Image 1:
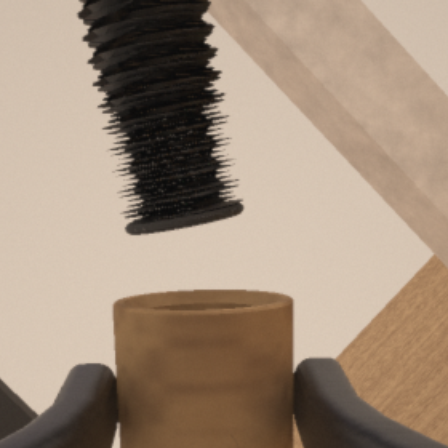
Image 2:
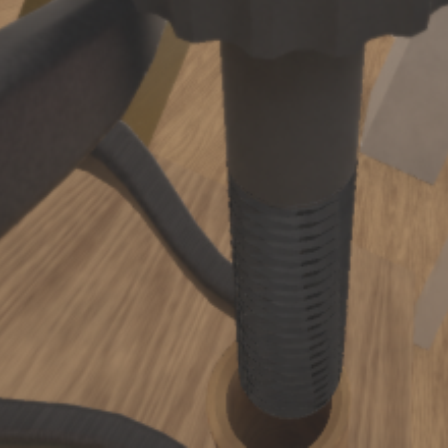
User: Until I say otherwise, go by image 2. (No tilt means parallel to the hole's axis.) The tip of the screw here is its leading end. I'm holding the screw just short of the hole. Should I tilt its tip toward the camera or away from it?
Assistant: Away from the camera.
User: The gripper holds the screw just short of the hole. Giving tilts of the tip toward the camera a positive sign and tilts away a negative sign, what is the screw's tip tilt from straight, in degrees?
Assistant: +9°
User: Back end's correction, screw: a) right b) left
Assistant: b
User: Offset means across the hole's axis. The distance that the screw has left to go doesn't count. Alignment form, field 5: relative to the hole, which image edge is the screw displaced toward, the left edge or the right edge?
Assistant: Right edge
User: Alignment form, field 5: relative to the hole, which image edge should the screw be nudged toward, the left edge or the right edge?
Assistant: Left edge
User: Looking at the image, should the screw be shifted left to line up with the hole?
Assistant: Yes
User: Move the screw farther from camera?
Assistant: No
